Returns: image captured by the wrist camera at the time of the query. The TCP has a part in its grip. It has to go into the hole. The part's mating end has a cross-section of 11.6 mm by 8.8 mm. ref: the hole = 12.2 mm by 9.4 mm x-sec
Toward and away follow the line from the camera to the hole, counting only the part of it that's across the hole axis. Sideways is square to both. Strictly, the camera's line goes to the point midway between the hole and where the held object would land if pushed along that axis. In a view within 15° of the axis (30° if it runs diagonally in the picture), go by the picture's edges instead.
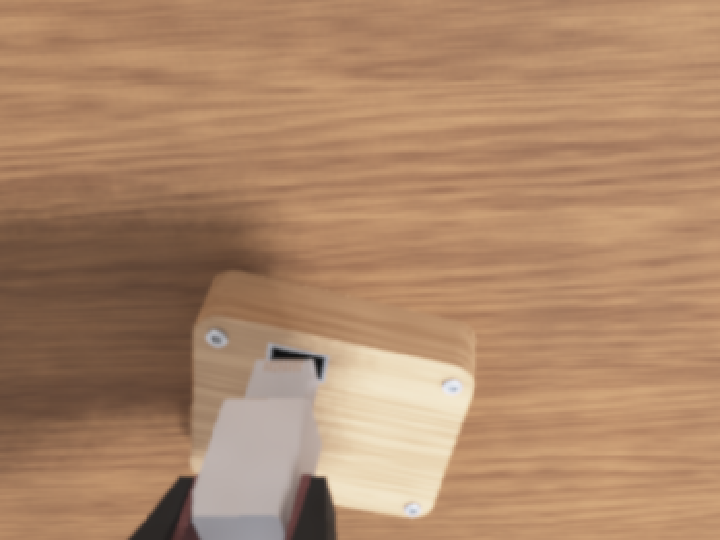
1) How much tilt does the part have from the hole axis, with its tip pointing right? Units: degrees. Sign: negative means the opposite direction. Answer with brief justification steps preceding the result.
Tip at [288, 371]
30 mm back along its center line: [258, 481]
If it were straight, that would be at [258, 481]
The difference has a component of 0.0 px left
At about 5.73 px/mm, that's 0.0 / 5.73 = 0.0 mm
Its rear end leans asin(0.0 / 30) = 0° that way
Answer: 0
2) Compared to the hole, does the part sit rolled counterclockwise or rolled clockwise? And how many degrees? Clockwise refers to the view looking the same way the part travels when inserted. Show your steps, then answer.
Across its tip, its midline runs from [260, 371] to [316, 371]
Matched to the hole, that would run from [259, 365] to [316, 377]
So it's rolled about 17° counterclockwise
Answer: counterclockwise, 17°
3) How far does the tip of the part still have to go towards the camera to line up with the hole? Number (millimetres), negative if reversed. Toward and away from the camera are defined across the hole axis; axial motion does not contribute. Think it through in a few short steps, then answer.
Tip at [288, 371], hole at [297, 363]
Gap along the axis ≈ 17.7 mm
Pushed straight in, it lands at [302, 318]
Its miss has a component of 44.7 px closer to the camera
Scale that way ≈ 3.29 px/mm
Offset = 44.7 / 3.29 = 13.6 mm
Answer: -13.6
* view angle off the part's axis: 44°
